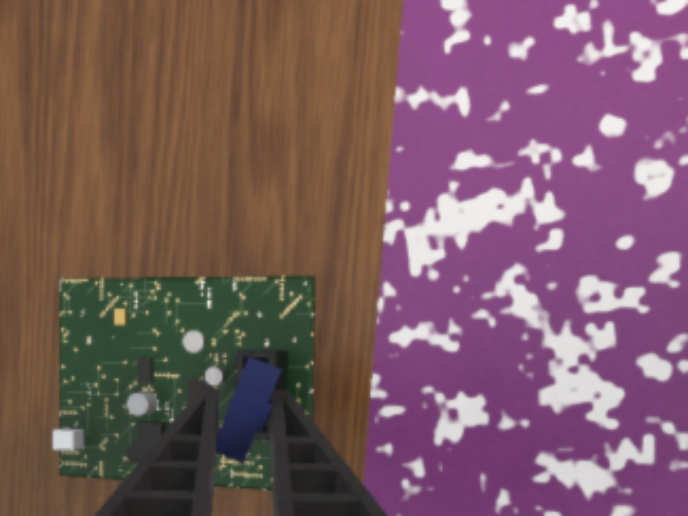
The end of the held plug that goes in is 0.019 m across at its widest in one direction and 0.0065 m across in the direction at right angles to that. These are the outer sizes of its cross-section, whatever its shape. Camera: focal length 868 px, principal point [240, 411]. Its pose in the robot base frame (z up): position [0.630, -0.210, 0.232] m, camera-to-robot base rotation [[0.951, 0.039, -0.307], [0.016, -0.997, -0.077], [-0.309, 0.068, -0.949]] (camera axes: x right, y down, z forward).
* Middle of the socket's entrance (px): [254, 394]
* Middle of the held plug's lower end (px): [246, 400]
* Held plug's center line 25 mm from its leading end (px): [246, 409]
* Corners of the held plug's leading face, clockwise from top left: [248, 357], [274, 368], [243, 443], [218, 433]
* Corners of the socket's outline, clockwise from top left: [242, 356], [269, 357], [267, 432], [241, 431]
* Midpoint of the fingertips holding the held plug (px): [244, 407]
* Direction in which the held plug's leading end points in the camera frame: [0.01, -0.08, 1.00]
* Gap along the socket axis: 24.1 mm
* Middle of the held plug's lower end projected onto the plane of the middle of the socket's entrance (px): [274, 395]
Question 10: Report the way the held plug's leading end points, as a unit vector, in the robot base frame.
[-0.30, 0.01, -0.95]
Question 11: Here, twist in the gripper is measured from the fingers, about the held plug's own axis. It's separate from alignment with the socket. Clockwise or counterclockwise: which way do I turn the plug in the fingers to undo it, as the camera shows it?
counterclockwise
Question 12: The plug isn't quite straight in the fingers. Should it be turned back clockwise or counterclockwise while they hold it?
It should be turned back counterclockwise, 21 degrees.
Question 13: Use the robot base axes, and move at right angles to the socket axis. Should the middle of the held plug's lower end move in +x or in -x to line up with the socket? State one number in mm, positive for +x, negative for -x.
-5.2
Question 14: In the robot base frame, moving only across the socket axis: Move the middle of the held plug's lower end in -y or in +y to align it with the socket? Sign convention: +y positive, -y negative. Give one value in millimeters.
0.0
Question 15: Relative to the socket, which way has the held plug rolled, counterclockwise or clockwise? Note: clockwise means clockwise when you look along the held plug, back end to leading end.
Clockwise
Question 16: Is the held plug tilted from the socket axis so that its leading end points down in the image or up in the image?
Up
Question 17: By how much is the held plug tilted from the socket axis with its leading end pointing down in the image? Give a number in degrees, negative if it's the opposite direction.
-4
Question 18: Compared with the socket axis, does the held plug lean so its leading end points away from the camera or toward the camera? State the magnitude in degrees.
Away, 17°
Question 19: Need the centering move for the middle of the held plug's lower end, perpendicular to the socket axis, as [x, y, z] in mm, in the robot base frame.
[-5.2, 0.0, 0.0]
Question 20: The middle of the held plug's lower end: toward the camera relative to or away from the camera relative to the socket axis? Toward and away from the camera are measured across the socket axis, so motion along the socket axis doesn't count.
Toward
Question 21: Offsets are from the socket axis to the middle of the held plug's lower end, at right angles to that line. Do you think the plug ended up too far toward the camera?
Yes
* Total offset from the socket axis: 5.2 mm
